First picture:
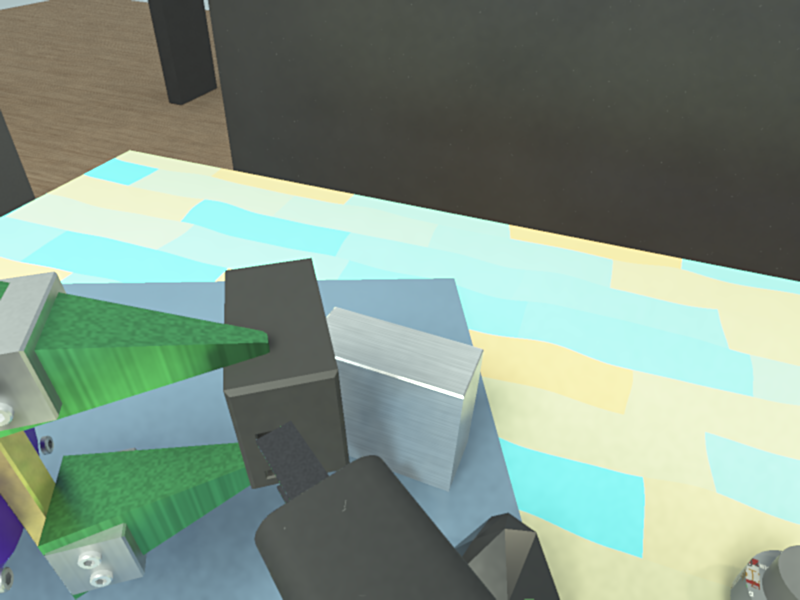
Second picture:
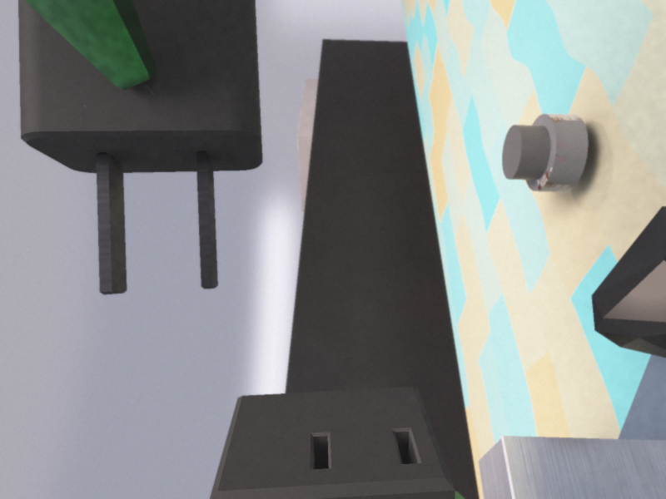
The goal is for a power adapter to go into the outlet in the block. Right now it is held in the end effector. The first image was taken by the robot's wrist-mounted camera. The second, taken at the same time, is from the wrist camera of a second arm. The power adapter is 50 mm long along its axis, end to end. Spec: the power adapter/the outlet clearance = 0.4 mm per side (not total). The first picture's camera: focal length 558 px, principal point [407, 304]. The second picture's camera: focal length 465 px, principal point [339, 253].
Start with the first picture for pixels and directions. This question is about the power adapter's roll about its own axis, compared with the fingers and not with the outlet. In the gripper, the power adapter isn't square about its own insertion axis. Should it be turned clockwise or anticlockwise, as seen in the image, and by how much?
clockwise, 7°

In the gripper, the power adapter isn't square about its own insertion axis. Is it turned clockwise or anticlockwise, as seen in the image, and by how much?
anticlockwise, 7°

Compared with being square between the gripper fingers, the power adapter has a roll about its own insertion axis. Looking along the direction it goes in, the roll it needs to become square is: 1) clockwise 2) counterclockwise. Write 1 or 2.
1

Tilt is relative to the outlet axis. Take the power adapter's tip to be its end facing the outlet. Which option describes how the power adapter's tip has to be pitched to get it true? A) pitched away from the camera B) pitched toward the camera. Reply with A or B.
B

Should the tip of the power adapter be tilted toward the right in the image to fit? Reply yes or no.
yes

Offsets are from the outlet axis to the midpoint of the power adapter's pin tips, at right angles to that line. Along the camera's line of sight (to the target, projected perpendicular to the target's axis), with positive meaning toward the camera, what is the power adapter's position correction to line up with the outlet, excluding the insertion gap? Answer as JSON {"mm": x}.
{"mm": -27}

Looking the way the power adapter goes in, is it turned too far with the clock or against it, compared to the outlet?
Against it

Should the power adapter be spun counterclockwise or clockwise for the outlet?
Clockwise

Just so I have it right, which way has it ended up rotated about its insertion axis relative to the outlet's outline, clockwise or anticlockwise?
Anticlockwise
